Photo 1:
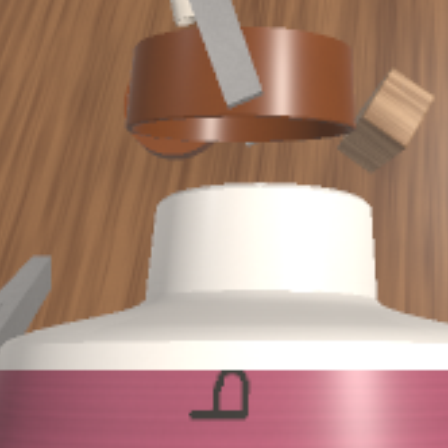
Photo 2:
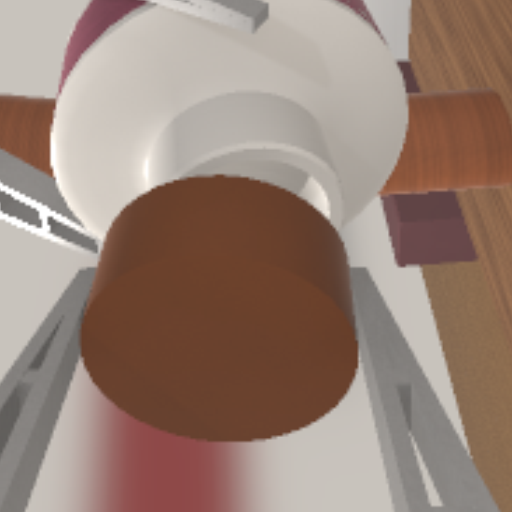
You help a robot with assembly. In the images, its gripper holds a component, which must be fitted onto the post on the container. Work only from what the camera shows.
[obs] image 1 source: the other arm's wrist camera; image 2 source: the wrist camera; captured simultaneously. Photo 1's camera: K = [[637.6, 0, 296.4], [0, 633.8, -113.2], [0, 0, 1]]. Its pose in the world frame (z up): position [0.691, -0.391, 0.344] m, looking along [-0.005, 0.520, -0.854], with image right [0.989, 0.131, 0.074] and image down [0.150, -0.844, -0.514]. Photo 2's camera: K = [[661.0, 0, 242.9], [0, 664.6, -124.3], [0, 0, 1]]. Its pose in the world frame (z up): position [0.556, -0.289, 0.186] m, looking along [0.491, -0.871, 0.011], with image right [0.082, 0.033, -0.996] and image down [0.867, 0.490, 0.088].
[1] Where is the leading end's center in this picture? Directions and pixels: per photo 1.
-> (241, 131)
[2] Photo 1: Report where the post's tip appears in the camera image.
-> (264, 207)
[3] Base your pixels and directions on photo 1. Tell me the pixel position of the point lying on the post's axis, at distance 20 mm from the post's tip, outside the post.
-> (267, 111)
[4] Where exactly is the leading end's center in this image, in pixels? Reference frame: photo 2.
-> (224, 268)
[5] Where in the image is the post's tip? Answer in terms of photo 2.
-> (248, 224)
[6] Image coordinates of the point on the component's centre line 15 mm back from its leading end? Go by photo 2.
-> (218, 346)
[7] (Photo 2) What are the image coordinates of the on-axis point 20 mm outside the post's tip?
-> (263, 312)
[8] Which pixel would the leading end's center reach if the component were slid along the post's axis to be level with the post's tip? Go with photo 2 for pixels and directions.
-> (217, 211)
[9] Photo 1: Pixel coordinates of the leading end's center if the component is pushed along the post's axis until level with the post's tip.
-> (238, 200)
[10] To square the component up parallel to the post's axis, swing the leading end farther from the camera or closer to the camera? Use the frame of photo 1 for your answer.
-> closer
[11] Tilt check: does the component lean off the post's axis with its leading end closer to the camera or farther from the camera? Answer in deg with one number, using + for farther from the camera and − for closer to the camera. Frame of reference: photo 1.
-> 10
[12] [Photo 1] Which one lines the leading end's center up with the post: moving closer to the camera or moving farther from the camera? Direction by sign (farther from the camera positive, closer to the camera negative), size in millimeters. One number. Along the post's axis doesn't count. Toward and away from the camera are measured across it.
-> 6.4
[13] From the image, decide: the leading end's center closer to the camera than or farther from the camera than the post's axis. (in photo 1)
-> closer
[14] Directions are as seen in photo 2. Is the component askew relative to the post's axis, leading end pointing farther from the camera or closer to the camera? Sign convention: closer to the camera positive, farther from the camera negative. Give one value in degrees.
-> -1
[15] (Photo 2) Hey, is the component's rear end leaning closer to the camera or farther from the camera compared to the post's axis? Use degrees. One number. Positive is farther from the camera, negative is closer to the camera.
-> -1
